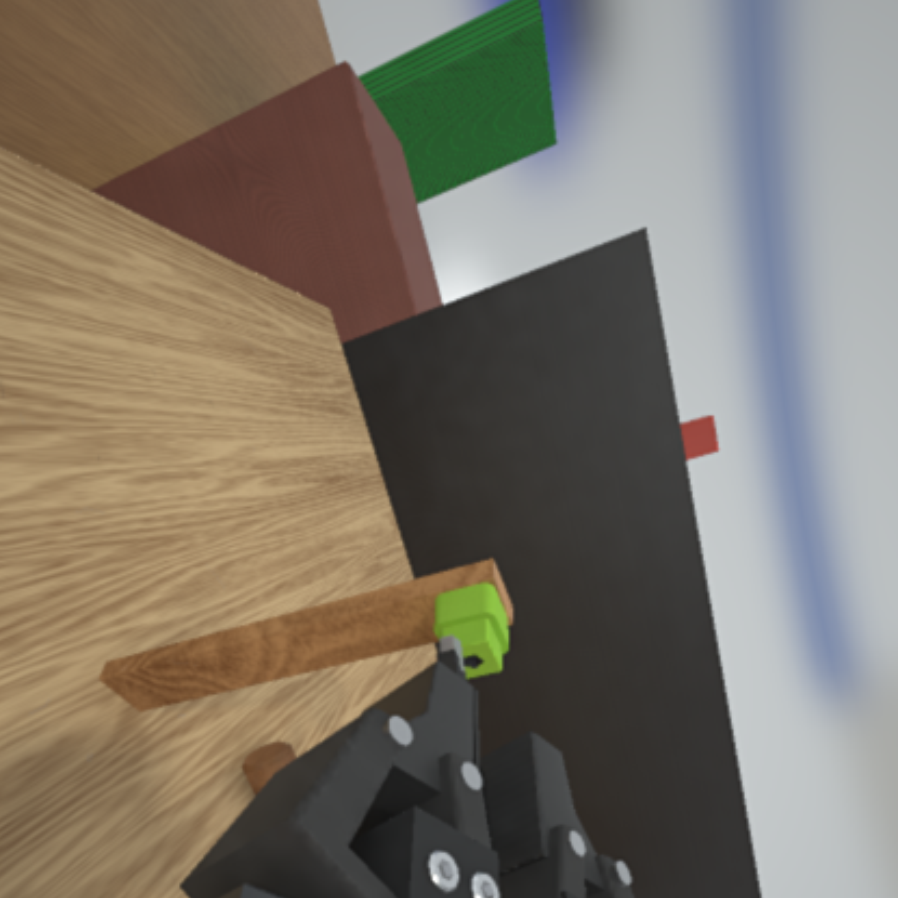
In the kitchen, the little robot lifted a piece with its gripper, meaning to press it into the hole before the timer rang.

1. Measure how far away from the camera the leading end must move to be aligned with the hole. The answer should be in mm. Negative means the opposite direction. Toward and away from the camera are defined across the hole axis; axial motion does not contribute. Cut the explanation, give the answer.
14.8
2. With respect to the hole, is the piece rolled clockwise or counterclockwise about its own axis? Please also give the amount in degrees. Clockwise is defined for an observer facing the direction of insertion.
Hard to tell from this view: somewhere between 30 degrees clockwise and 9 degrees counterclockwise. A closer look or another angle would help.
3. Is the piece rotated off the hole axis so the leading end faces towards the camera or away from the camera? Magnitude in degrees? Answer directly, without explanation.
5 degrees away
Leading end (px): (449, 642)
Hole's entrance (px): (472, 661)
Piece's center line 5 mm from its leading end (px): (450, 657)
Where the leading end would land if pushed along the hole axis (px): (449, 621)
